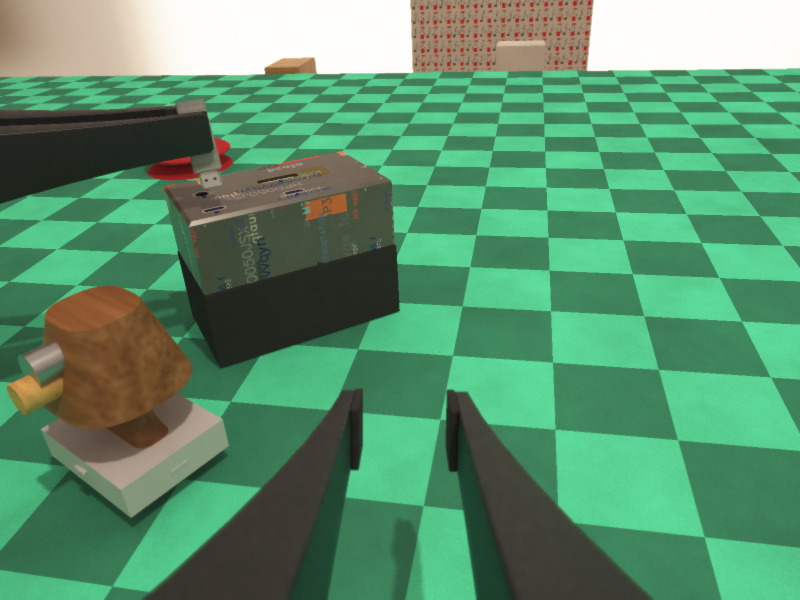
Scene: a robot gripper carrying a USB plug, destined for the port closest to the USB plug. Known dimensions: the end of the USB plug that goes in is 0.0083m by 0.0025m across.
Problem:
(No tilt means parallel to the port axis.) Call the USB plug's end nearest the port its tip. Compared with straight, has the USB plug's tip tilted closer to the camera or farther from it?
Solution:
Closer to the camera.
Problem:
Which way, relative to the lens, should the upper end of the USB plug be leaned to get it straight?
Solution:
Toward the lens
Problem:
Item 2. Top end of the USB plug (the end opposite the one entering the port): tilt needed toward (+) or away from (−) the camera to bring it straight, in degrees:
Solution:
18°
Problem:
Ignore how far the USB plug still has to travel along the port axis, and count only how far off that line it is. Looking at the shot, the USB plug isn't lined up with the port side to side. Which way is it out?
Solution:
Right
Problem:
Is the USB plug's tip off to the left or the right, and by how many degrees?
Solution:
The right, 4°
